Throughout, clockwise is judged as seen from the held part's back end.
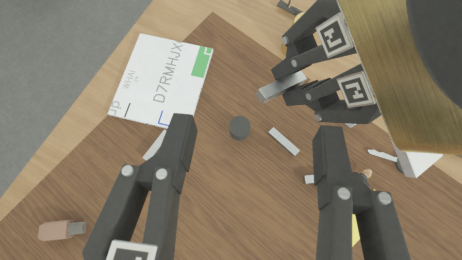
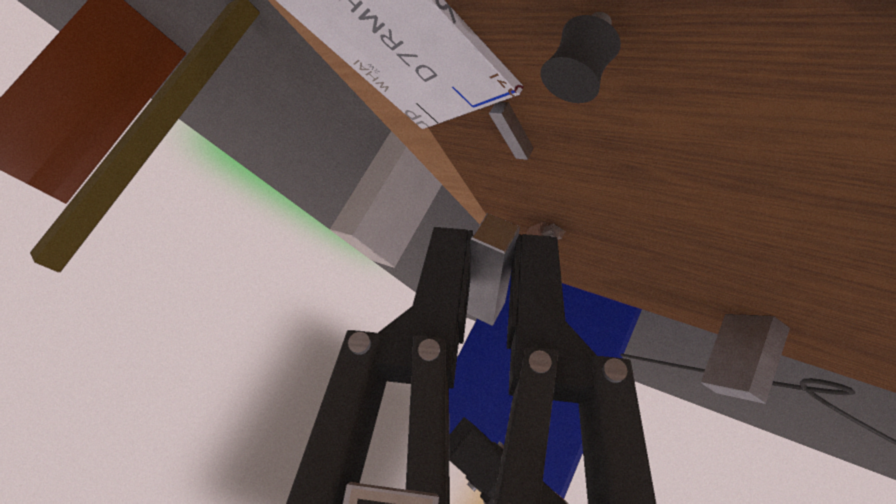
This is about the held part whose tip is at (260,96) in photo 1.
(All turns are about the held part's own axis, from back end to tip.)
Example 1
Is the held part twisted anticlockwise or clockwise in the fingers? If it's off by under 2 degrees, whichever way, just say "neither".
clockwise
